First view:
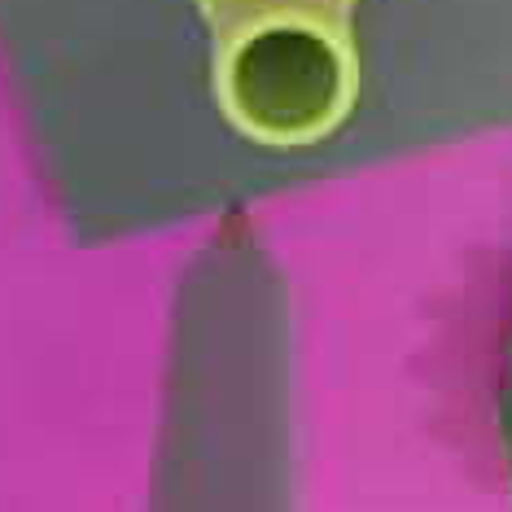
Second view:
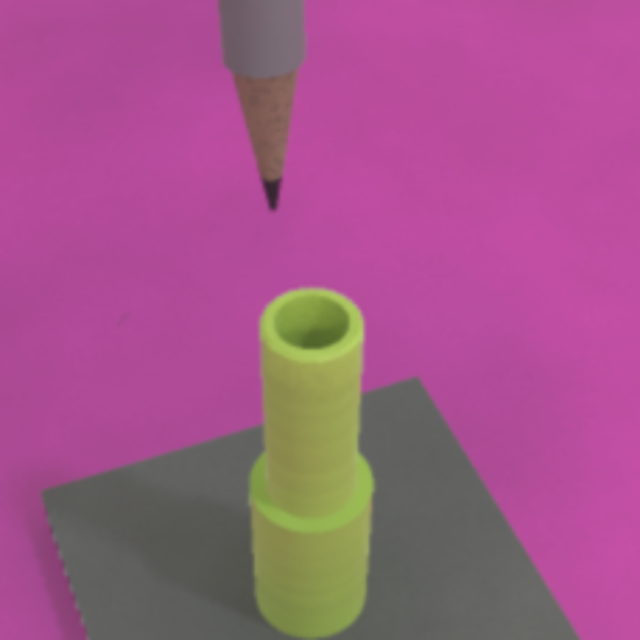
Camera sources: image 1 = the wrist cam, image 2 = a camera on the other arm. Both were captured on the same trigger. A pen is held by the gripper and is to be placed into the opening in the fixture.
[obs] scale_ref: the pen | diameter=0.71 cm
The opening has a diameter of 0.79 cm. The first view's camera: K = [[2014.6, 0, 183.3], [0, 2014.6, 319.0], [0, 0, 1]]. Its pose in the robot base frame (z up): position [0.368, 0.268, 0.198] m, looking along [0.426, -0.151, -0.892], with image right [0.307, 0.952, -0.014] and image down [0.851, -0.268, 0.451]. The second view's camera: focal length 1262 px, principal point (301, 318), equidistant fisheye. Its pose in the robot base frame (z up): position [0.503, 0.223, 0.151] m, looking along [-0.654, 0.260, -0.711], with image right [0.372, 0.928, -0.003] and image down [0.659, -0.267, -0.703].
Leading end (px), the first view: (235, 206)
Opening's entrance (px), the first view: (285, 79)
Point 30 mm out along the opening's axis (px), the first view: (301, 252)
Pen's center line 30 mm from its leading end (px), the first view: (226, 402)
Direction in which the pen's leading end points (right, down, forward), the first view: [0.04, -0.39, 0.92]
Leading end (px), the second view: (273, 209)
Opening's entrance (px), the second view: (311, 321)
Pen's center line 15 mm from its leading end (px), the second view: (264, 68)
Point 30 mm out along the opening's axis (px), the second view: (312, 80)
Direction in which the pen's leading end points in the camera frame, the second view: [0.03, 0.75, 0.67]
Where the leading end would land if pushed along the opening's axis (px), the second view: (276, 341)
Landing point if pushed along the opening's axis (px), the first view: (233, 111)
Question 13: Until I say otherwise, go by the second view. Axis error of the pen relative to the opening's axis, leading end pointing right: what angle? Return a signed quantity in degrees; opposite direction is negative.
+2
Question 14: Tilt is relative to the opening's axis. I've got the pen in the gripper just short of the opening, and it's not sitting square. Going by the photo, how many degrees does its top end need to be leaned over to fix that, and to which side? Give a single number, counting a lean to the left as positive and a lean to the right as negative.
-2°
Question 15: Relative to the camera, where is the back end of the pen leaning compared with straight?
Away from the camera
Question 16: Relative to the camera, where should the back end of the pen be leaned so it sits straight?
Toward the camera
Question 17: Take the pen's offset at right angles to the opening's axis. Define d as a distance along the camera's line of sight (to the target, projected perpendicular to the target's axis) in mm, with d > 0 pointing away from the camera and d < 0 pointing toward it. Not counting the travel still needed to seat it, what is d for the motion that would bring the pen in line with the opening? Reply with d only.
3
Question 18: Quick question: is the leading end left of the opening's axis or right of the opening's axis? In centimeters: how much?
Left, 0.4 cm
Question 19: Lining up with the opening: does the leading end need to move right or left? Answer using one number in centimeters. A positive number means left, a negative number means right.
-0.4
